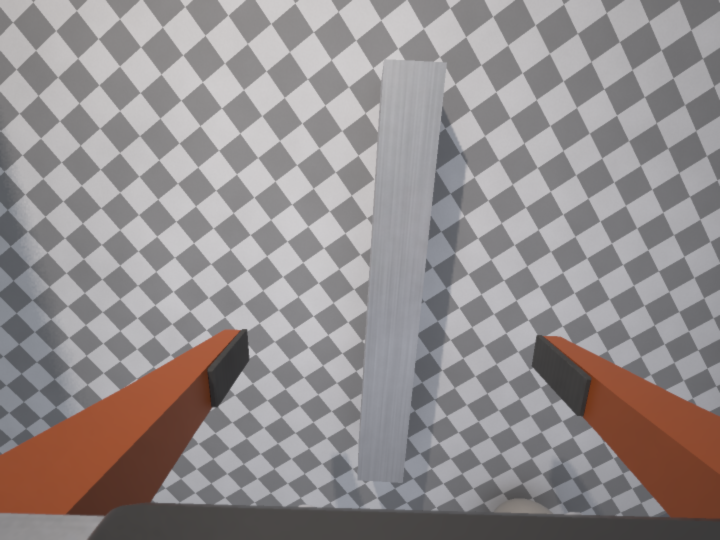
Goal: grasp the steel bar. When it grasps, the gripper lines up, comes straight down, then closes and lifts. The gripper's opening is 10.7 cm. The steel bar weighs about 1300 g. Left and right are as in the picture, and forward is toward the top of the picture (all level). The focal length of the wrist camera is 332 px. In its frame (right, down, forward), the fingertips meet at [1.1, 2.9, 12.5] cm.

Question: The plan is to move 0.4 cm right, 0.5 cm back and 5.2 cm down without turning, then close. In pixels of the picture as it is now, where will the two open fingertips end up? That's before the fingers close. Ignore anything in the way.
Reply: [289, 307] and [491, 311]

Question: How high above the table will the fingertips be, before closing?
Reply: 1.6 cm

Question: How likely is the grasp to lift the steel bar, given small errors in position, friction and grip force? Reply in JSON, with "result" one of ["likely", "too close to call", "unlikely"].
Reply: {"result": "likely"}
